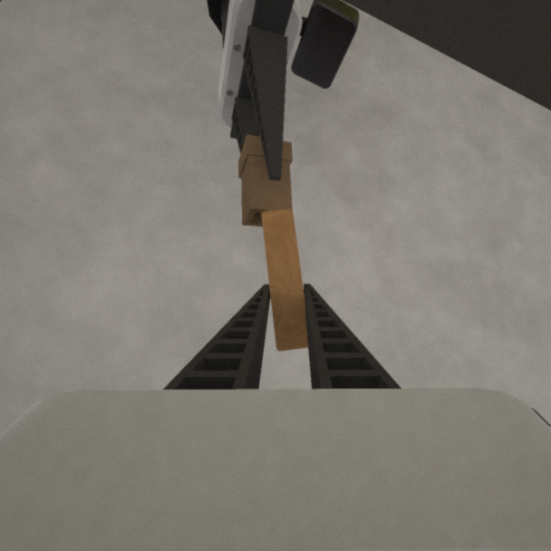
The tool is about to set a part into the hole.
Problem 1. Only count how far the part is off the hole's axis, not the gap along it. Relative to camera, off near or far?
Near
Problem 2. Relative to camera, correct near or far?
Far
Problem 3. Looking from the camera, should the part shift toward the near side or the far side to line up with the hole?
Far side
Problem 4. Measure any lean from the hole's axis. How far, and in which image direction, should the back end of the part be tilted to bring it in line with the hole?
4° to the left
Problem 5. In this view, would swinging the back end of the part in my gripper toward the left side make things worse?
No
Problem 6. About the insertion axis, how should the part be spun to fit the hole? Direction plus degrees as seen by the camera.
CW 19°
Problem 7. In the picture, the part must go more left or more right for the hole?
More left
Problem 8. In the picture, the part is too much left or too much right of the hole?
Too much right
